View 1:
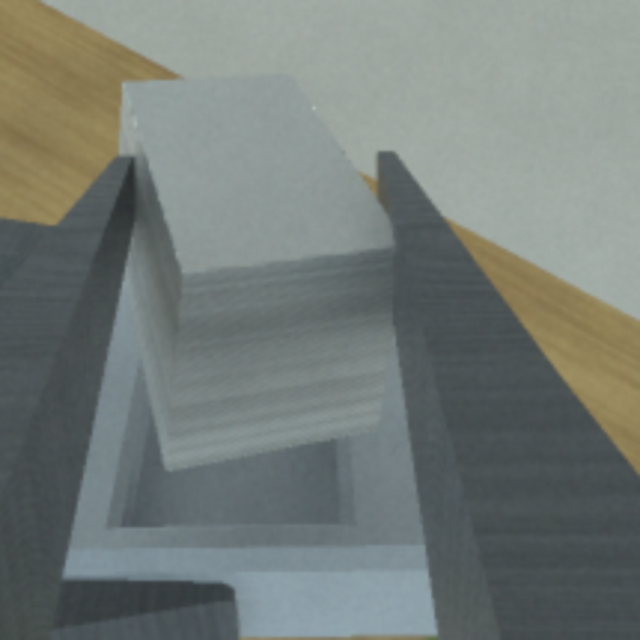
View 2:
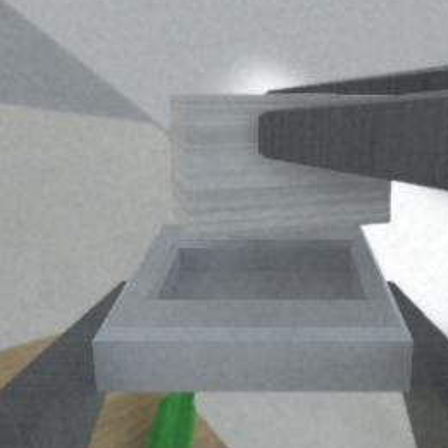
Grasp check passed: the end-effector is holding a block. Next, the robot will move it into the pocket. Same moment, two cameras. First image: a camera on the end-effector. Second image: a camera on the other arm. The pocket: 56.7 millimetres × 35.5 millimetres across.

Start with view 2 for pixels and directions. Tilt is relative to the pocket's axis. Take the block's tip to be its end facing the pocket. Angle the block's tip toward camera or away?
away
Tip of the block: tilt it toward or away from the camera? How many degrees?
Away, 7°
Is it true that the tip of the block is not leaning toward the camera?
No
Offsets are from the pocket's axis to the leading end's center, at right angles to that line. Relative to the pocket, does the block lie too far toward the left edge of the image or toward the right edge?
It lies too far toward the right edge.
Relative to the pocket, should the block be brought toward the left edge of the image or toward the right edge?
It should be brought toward the left edge.
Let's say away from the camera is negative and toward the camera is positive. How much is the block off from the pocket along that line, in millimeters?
+1.3 mm
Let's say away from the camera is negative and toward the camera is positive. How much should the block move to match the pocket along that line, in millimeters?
-1.3 mm
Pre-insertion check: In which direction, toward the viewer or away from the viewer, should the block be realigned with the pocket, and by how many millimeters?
Away from the viewer, 1.3 mm
